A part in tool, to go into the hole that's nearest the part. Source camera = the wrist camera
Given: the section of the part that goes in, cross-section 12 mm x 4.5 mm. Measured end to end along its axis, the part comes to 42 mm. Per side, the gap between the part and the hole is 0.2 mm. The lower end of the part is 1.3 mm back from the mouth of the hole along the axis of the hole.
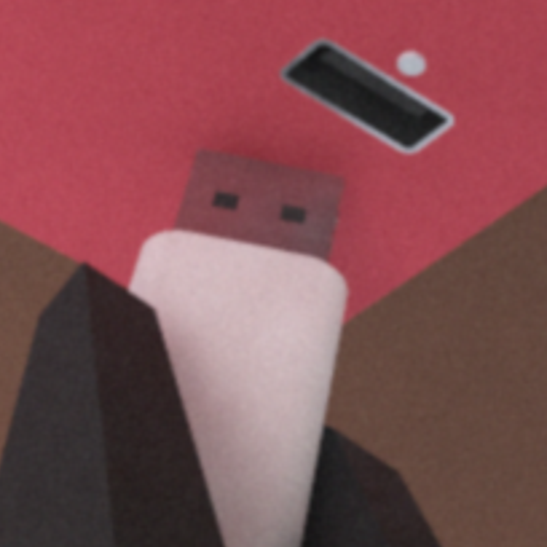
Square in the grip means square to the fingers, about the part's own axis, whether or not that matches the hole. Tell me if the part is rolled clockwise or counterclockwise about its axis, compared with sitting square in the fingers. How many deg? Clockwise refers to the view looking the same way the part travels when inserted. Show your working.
Across its leading end, its midline runs from (194, 166) to (342, 196)
Square in the fingers, that would run from (208, 139) to (326, 222)
So it's rolled about 31° counterclockwise
=> counterclockwise, 31°

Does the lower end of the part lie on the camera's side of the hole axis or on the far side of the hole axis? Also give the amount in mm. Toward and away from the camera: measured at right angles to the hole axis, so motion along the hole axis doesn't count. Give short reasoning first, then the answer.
Leading end at (268, 181), hole at (367, 97)
Gap along the axis ≈ 1.3 mm
Pushed straight in, it lands at (270, 169)
Its miss has a component of 83.8 px away from the camera
Scale that way ≈ 8.5 px/mm
Offset = 83.8 / 8.5 = 9.9 mm
=> far side, 9.9 mm

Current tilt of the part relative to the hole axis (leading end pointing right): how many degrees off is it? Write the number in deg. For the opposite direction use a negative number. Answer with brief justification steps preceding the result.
Leading end at (268, 181)
20 mm back along its center line: (222, 361)
If it were straight, that would be at (238, 391)
The difference has a component of 18.2 px left
At about 13.92 px/mm, that's 18.2 / 13.92 = 1.3 mm
Its back end leans asin(1.3 / 20) = 4° that way, so its leading end points right
=> 4

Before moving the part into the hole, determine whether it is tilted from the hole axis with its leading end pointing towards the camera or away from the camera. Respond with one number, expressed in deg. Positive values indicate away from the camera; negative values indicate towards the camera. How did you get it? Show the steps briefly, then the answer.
If it were straight, the part would be seen about 50° from end-on
It's seen about 41° from end-on
Its back end leans 50 - 41 = 9° towards the camera, so its leading end points away from the camera
=> 9

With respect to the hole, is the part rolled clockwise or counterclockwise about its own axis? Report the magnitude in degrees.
counterclockwise, 31°

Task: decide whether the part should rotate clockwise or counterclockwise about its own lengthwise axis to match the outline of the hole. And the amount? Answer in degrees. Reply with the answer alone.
clockwise, 31°
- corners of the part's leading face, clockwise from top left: (197, 145), (346, 175), (338, 217), (192, 187)
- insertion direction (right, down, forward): [0.13, -0.70, 0.70]
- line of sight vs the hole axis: 47°
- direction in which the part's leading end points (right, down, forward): [0.19, -0.57, 0.80]
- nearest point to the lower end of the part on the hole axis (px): (365, 109)
